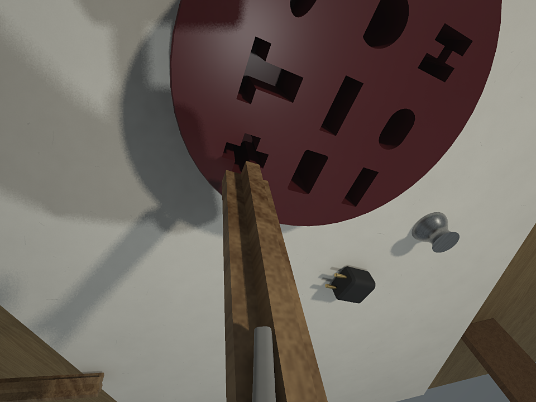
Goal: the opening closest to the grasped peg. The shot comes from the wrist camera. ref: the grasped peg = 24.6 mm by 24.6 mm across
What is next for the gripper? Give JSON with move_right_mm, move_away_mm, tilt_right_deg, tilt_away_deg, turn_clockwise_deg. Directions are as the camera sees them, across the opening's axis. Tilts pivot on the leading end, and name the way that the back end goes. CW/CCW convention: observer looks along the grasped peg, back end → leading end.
{"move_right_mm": 3.3, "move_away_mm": -6.0, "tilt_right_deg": 2, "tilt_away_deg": -3, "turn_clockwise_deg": 0}
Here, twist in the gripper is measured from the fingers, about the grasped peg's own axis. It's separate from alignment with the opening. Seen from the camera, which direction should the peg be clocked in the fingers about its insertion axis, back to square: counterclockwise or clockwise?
counterclockwise
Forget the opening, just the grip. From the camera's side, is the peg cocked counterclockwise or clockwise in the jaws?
clockwise
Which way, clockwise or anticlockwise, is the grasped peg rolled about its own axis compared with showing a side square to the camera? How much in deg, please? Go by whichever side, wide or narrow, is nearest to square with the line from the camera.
Clockwise, 26°
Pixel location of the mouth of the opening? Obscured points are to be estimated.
(245, 155)
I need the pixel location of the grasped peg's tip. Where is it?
(245, 181)
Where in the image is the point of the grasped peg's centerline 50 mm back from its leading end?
(254, 247)
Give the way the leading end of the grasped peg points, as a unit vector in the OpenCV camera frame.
[-0.15, -0.61, 0.78]
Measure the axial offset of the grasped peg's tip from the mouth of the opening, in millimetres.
19.5 mm
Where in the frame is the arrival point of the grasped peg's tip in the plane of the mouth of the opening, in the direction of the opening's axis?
(242, 165)
